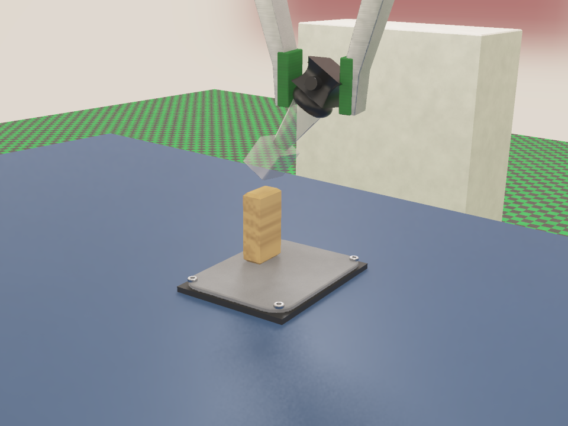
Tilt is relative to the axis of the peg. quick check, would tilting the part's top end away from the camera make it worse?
no

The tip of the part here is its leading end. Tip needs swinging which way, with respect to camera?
Toward the camera.

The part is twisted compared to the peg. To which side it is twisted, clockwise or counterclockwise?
Counterclockwise

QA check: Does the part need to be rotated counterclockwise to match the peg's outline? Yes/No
No

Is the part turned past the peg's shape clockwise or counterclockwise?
counterclockwise

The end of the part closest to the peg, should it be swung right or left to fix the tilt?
It should be swung right.
